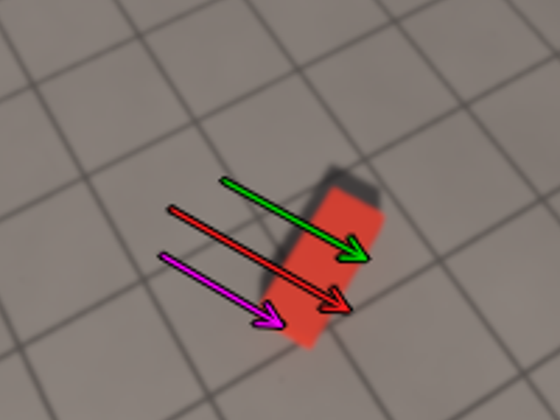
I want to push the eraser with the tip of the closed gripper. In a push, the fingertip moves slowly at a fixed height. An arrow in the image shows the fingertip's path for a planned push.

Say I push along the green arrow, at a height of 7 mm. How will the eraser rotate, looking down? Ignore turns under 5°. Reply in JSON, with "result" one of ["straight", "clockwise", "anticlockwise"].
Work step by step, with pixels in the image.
The push goes from (223, 180) to (365, 258).
In the image, it goes mostly right.
The center of mass is at (322, 266).
The push's line passes above the center of mass.
Pushing right, above the center of mass, turns it clockwise.
Answer: {"result": "clockwise"}
